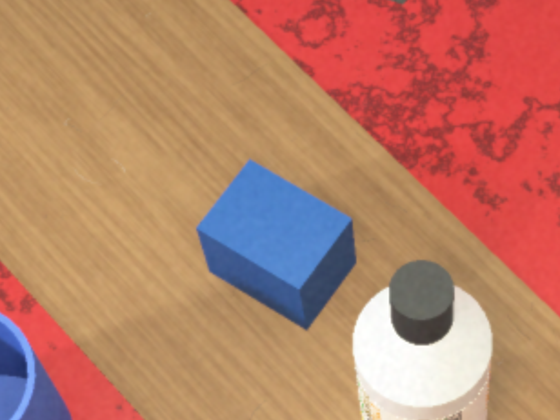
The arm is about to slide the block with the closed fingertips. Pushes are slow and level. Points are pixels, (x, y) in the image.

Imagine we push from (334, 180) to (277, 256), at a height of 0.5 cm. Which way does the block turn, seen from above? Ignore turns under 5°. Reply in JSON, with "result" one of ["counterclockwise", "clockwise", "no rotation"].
{"result": "counterclockwise"}
